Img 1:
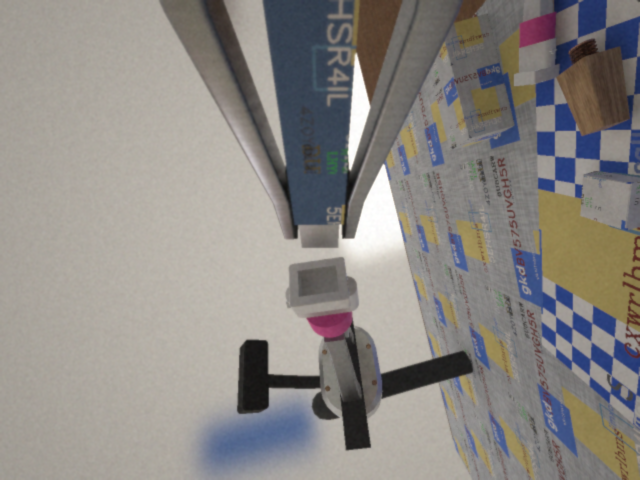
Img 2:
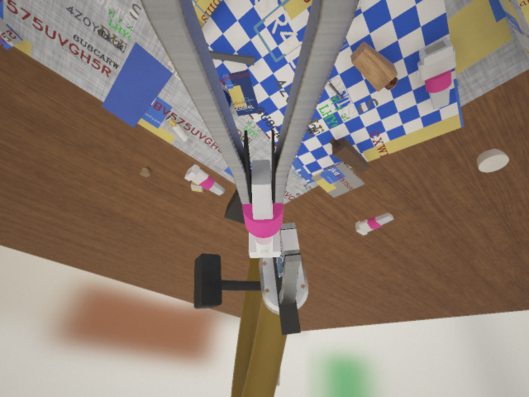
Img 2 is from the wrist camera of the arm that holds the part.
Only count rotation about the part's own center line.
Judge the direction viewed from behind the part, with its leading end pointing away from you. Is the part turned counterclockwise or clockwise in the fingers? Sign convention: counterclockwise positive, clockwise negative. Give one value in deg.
0.0
